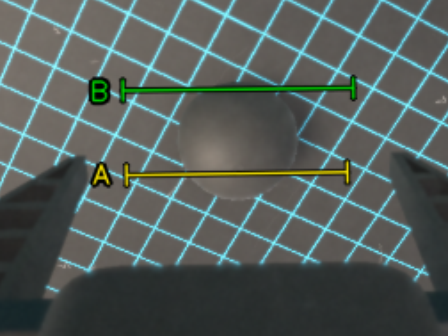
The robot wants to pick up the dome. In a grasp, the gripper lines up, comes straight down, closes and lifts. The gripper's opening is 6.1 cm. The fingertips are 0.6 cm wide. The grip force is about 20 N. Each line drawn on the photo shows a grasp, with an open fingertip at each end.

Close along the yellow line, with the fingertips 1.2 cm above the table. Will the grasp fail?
Yes
